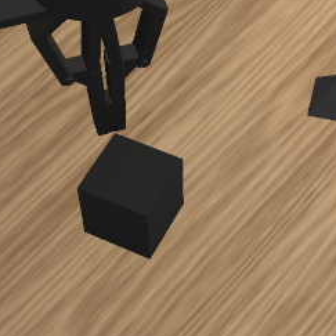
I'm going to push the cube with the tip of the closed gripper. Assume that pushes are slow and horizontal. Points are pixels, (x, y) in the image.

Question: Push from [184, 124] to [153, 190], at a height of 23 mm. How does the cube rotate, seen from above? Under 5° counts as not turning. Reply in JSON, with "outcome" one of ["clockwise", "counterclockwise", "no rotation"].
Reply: {"outcome": "clockwise"}
